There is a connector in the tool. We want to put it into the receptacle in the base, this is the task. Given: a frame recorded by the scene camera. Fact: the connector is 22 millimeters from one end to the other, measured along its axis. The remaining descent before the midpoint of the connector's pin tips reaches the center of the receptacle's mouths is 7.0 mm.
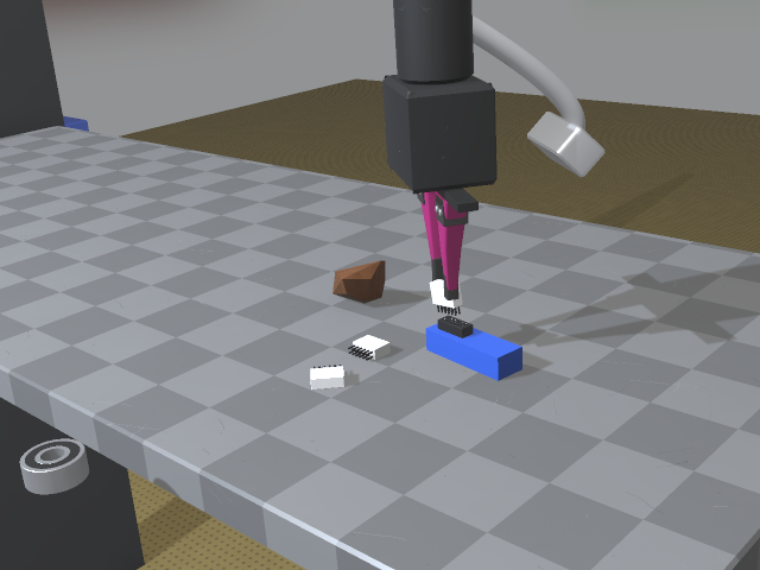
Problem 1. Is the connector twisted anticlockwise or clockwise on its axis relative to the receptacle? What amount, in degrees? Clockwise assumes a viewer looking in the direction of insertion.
clockwise, 0.8 deg
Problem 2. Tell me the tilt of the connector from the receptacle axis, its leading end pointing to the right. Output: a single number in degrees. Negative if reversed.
+6.3
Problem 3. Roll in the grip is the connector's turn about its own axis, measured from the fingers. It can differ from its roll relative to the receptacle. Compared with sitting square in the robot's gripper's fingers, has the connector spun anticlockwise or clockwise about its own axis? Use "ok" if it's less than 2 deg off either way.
anticlockwise
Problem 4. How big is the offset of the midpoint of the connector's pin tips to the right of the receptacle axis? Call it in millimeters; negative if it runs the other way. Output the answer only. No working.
-4
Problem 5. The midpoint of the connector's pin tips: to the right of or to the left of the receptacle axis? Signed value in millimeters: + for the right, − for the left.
-4
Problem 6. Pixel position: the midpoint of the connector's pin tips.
[449, 312]
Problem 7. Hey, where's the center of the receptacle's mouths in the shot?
[455, 321]
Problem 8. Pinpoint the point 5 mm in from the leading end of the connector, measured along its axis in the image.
[448, 306]
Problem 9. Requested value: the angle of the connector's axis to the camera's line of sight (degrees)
71.4 deg
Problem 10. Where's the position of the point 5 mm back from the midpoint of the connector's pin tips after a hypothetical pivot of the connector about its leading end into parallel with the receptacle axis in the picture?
[448, 306]
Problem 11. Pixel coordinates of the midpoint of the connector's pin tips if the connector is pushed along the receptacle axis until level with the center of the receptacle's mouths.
[449, 322]
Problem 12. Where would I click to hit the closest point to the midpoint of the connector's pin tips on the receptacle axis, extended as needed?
[454, 312]
